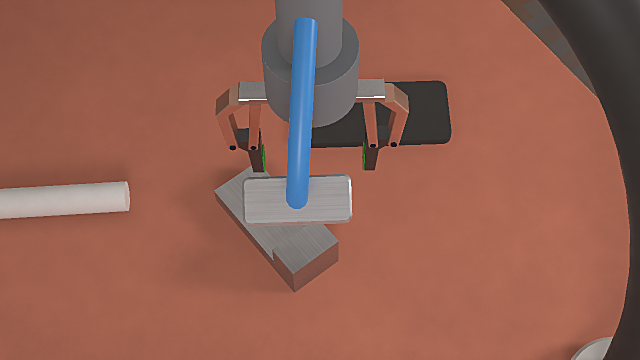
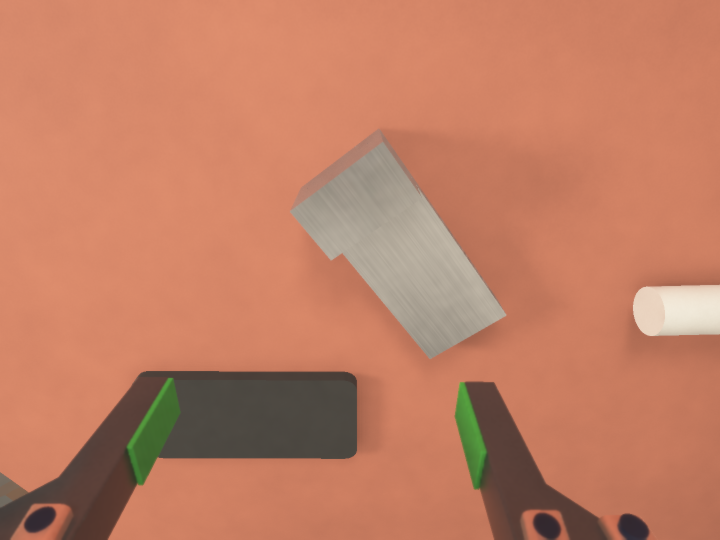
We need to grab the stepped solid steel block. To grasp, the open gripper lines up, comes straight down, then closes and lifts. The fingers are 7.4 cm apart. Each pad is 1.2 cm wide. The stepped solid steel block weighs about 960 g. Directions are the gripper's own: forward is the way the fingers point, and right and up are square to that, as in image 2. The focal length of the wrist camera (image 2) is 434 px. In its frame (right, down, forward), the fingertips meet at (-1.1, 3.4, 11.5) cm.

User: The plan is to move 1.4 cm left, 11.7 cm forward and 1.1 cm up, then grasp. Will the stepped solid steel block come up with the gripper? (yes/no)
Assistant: no

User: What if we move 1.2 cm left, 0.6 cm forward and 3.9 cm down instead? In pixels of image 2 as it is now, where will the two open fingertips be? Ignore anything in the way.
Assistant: (166, 477) and (401, 480)

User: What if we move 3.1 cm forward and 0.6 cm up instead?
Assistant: (210, 314) and (439, 317)
